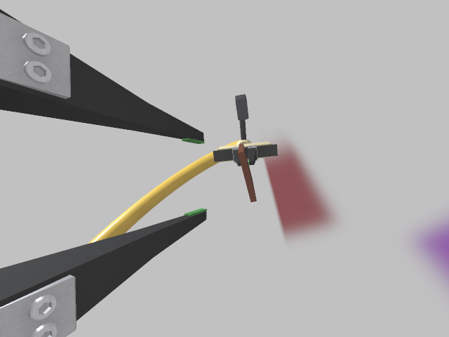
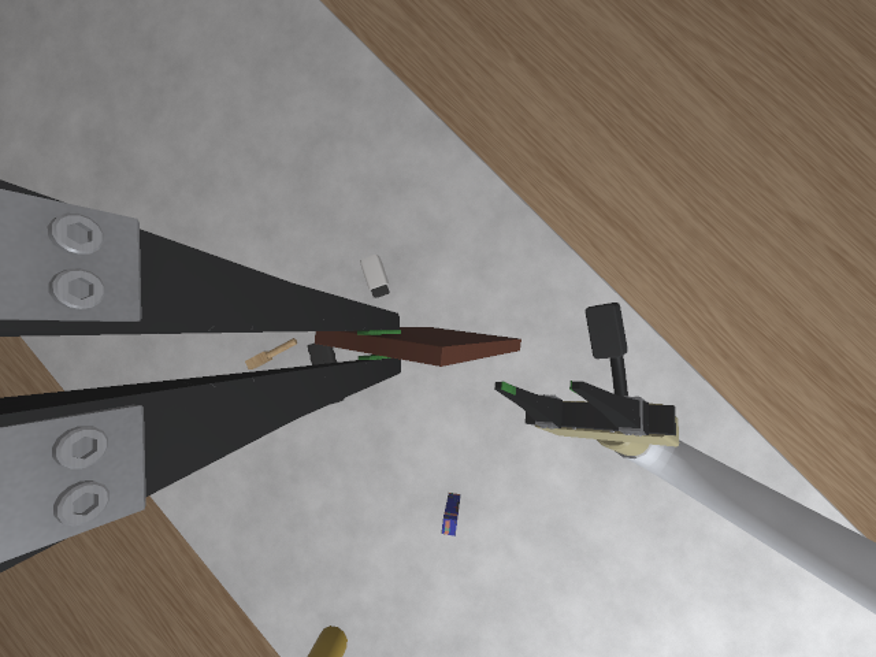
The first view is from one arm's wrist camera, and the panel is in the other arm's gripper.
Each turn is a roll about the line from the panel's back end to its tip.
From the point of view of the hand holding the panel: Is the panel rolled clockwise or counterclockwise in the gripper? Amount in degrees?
Clockwise, 9°
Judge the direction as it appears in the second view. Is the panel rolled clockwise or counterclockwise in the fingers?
Clockwise
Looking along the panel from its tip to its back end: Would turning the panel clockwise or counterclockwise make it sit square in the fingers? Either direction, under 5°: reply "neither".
Clockwise
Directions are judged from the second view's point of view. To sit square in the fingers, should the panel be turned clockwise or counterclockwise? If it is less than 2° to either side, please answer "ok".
Counterclockwise
